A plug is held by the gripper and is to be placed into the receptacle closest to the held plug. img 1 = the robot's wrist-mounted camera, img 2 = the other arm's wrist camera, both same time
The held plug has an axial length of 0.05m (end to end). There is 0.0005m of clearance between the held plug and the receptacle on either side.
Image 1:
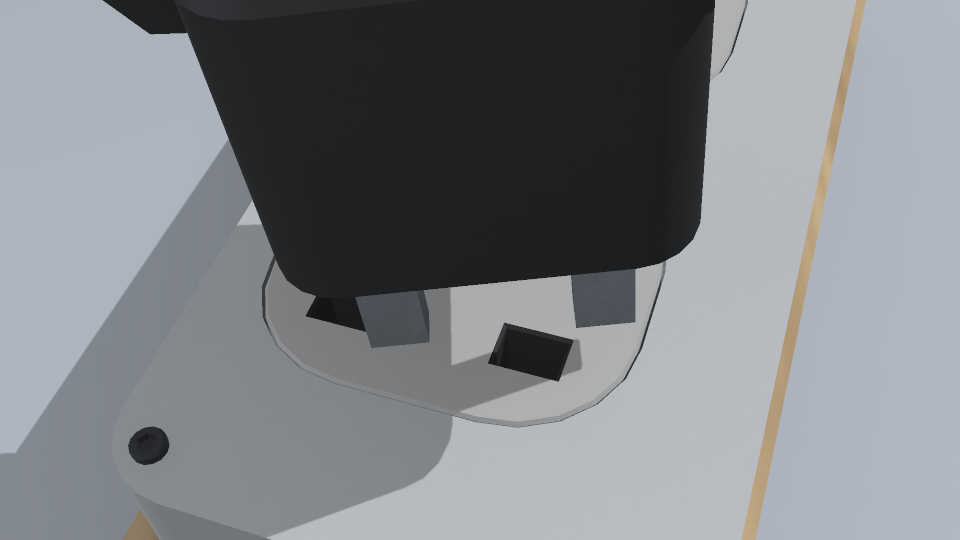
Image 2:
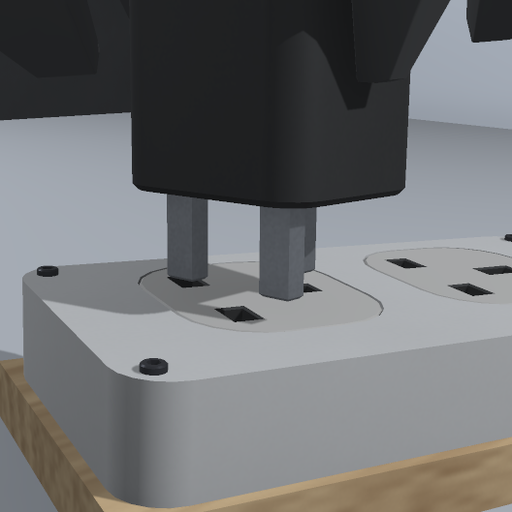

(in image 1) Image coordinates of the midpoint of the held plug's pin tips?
(497, 256)
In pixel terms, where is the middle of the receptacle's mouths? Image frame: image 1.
(465, 265)
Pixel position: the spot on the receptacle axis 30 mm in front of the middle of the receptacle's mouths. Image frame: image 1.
(447, 67)
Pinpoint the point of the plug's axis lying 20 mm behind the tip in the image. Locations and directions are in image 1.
(478, 127)
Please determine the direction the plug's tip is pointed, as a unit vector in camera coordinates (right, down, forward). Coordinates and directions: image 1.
[0.11, 0.63, 0.77]
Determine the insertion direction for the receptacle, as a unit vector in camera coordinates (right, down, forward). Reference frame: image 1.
[0.05, 0.63, 0.78]
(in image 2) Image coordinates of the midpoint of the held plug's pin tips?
(267, 279)
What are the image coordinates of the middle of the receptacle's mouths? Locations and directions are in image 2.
(258, 292)
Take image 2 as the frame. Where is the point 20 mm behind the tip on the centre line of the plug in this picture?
(269, 169)
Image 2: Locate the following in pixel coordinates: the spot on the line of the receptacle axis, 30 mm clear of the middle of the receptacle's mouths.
(267, 131)
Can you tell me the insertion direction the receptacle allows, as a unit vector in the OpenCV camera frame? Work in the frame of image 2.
[-0.06, 0.96, 0.26]
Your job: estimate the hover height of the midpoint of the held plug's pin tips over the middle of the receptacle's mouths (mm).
3.7
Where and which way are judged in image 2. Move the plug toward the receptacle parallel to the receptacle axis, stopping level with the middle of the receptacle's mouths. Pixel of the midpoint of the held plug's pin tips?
(266, 298)
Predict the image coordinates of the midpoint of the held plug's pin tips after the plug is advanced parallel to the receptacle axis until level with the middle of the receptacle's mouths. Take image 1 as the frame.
(498, 276)
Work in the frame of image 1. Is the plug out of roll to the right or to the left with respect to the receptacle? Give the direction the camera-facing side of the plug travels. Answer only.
Right
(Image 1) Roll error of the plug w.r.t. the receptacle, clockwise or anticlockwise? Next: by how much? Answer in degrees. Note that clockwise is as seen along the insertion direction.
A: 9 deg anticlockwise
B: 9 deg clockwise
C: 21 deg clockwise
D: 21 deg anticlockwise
D
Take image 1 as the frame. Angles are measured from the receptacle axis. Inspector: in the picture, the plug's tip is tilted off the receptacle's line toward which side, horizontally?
Right
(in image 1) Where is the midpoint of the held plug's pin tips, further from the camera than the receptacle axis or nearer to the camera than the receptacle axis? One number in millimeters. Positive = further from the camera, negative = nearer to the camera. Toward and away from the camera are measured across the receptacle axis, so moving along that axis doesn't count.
-2.1
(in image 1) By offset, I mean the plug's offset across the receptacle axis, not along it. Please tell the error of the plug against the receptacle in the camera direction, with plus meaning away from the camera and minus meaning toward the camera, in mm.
-2.1 mm
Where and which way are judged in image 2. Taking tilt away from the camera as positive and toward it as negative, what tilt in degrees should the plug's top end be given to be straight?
-3°
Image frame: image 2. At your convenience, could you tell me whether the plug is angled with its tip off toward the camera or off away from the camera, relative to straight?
Toward
